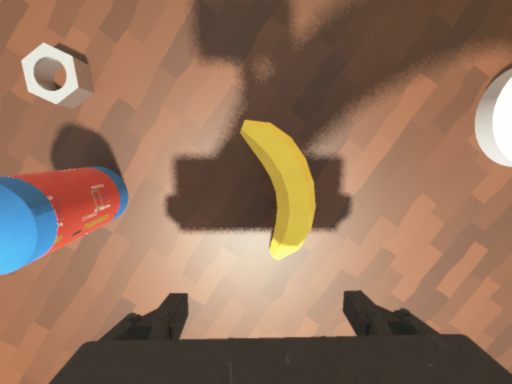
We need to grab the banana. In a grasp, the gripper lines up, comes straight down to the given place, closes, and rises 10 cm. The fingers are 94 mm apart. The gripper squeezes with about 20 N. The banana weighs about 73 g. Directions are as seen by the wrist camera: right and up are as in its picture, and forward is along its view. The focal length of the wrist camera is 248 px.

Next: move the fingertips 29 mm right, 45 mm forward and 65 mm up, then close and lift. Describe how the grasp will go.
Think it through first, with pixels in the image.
Open fingertips: [240, 194] and [359, 194]
Their height above the table: 35 mm
Way in: clear.
Between the pads: nothing. They close 5 mm short of it.
Answer: The fingers miss it, and close on air.
